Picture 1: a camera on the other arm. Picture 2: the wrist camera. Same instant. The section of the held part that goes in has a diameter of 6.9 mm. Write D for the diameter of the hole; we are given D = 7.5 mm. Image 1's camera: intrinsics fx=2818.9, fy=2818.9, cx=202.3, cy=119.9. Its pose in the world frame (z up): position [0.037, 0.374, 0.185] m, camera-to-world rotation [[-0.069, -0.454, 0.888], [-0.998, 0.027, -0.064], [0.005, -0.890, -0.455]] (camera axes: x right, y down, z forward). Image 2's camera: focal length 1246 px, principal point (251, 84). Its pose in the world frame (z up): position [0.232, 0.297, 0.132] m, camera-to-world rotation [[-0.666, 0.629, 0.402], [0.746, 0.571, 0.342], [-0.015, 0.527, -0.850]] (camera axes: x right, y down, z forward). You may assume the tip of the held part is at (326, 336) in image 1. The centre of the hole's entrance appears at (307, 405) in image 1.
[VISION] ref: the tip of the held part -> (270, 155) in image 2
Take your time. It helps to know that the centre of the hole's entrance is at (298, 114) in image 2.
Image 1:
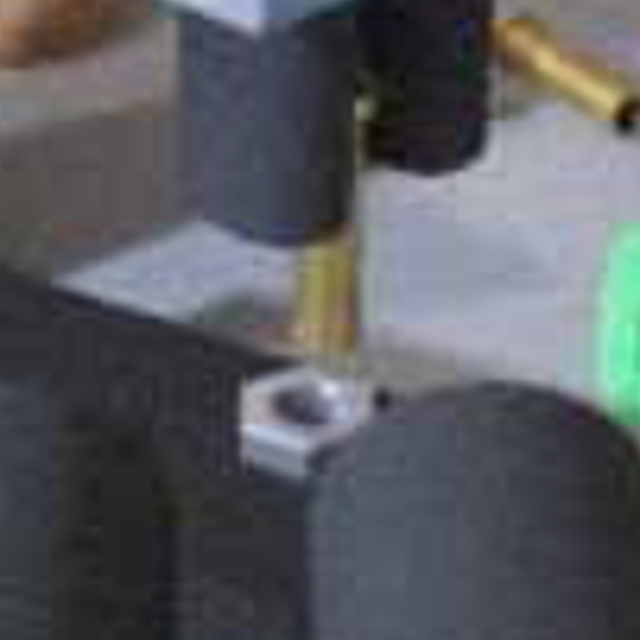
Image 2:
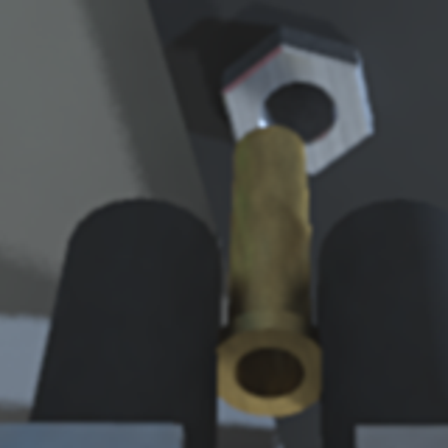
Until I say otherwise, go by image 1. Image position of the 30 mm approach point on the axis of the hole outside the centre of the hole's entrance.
(314, 147)
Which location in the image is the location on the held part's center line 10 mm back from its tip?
(328, 251)
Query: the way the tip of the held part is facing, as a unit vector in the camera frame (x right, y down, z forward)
[-0.01, 0.89, 0.46]
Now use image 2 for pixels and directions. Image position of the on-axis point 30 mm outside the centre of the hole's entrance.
(304, 317)
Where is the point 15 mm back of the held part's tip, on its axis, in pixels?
(269, 255)
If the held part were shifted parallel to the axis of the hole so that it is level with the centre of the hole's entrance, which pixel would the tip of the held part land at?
(270, 115)
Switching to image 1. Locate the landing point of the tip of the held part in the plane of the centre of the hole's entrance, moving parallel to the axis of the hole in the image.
(324, 393)
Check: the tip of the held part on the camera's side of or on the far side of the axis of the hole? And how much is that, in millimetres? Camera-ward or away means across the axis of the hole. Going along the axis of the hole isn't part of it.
2.2 mm to the far side
